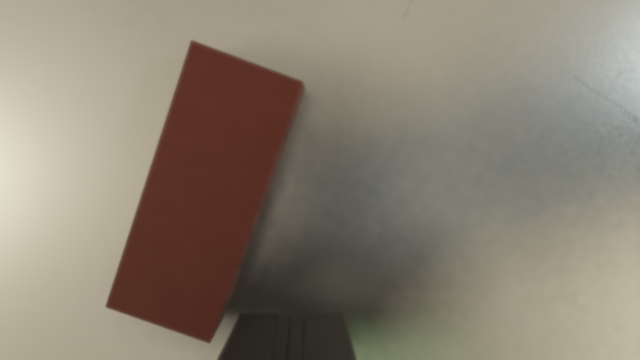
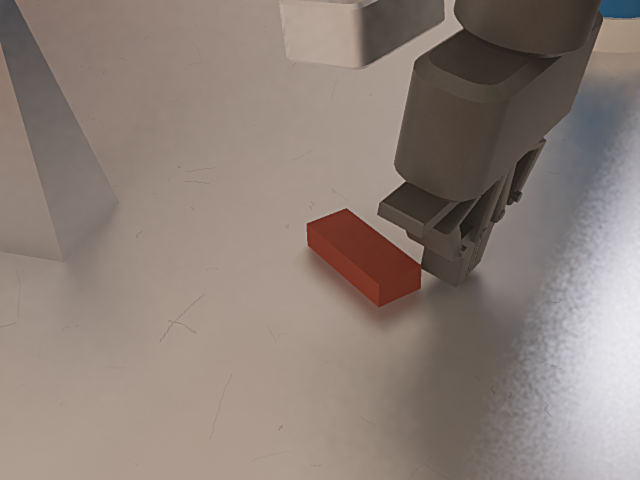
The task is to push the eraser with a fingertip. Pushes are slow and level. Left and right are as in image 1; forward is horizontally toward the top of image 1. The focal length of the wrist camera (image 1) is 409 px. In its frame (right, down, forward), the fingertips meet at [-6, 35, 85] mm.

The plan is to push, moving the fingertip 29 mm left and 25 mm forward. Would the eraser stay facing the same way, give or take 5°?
No
